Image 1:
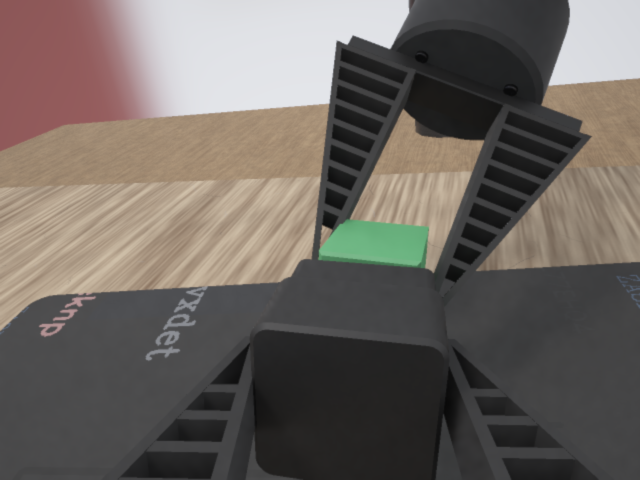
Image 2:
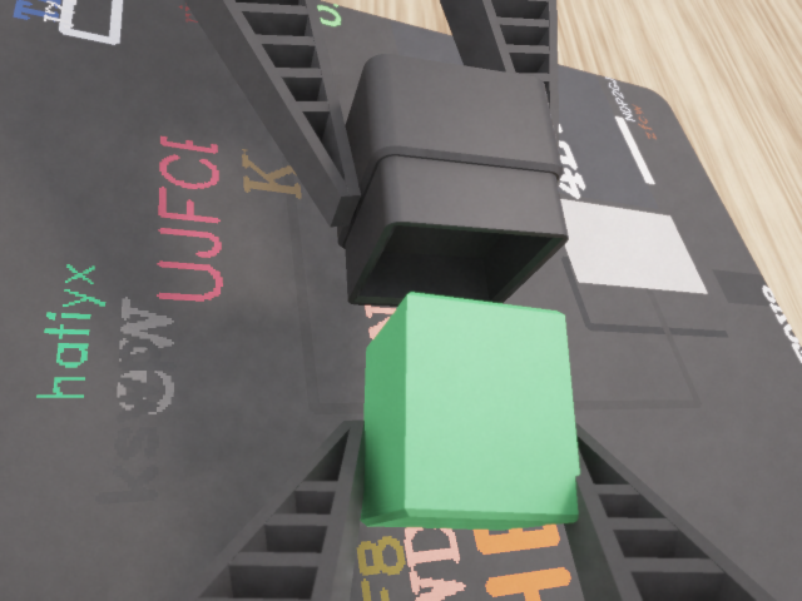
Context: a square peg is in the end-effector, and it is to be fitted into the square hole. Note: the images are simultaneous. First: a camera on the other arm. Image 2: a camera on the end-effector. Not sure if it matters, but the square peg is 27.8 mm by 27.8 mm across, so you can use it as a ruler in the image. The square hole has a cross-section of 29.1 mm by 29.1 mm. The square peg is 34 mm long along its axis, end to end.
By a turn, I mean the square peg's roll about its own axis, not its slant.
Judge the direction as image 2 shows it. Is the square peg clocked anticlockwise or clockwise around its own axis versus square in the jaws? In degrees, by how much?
19° clockwise
